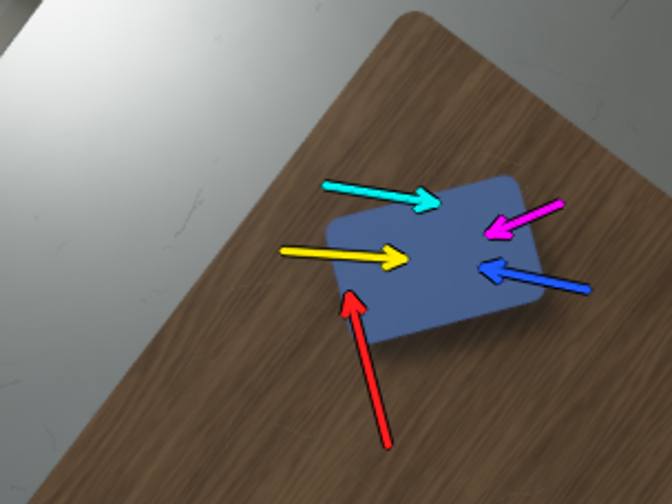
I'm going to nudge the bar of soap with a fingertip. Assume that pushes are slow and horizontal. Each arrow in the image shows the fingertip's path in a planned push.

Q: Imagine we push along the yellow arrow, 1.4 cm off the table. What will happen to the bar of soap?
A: It slides along with almost no turn.
